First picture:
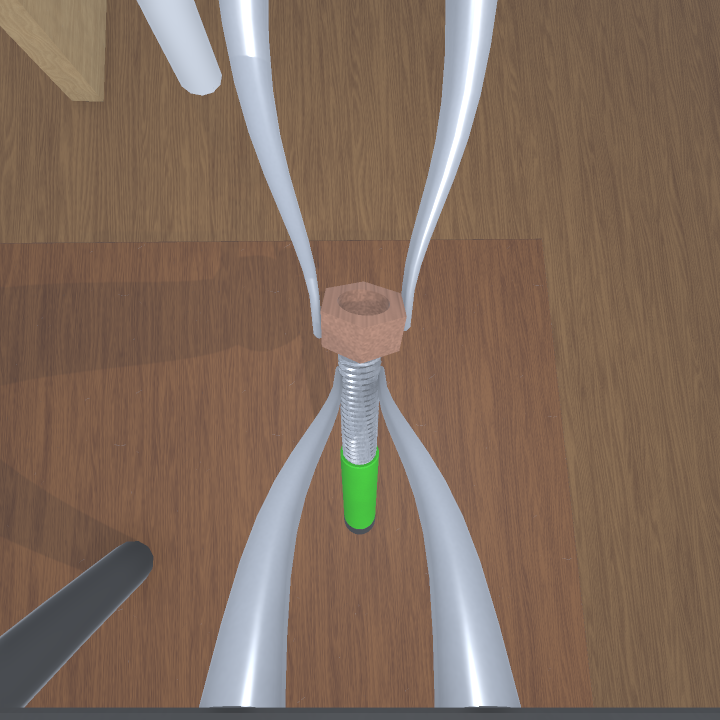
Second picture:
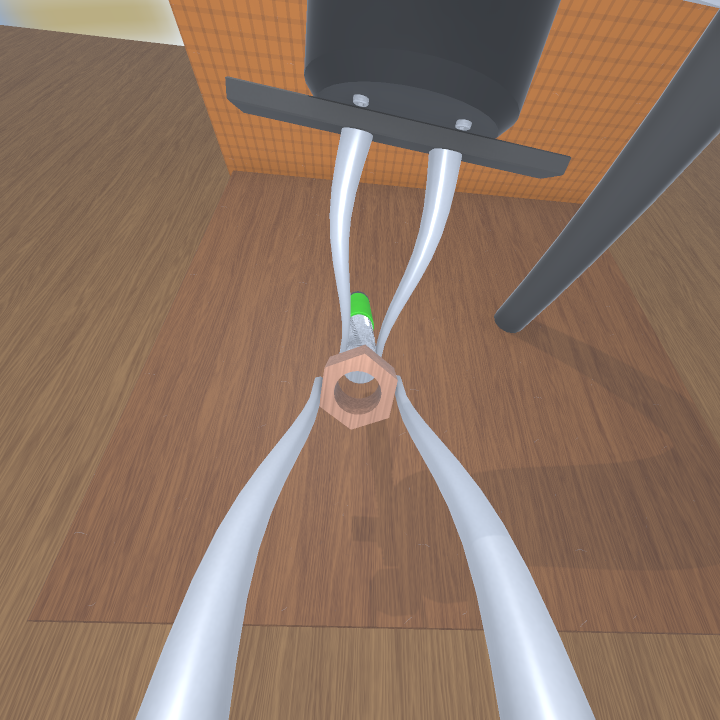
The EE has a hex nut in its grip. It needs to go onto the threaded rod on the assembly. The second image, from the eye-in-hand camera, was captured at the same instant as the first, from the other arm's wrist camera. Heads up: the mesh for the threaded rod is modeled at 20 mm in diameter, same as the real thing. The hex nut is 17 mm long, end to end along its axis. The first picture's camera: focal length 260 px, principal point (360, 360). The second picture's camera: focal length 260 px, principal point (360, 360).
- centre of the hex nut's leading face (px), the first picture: (360, 336)
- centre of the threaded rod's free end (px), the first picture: (359, 352)
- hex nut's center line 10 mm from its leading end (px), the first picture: (362, 316)
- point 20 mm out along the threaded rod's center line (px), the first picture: (359, 309)
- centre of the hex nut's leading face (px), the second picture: (358, 379)
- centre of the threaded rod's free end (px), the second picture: (360, 368)
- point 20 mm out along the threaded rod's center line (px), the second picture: (361, 388)
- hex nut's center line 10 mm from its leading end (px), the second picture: (358, 387)
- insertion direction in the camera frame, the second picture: [-0.02, -0.44, 0.90]
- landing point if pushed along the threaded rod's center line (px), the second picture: (358, 373)
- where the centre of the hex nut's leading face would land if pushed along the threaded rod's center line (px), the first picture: (360, 348)
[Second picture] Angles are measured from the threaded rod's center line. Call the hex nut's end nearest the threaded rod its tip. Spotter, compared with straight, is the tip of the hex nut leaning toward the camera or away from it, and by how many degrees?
Away from the camera, 9.0°
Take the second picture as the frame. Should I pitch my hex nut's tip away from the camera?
No.
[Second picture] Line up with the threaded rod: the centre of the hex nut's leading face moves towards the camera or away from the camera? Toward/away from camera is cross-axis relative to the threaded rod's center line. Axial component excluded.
towards
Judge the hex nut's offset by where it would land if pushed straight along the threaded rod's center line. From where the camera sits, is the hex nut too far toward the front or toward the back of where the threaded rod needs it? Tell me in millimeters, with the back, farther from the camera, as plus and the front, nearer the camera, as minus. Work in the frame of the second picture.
+3.0 mm
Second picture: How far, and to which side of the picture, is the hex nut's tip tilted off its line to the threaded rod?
2.3° to the right
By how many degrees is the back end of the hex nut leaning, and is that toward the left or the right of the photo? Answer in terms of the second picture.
2.3°, toward the left.
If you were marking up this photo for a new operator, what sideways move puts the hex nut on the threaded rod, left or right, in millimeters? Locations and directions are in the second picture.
Right, 1.2 mm
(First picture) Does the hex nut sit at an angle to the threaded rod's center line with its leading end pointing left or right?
left
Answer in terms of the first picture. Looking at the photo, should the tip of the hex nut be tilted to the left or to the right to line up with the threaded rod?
To the right.
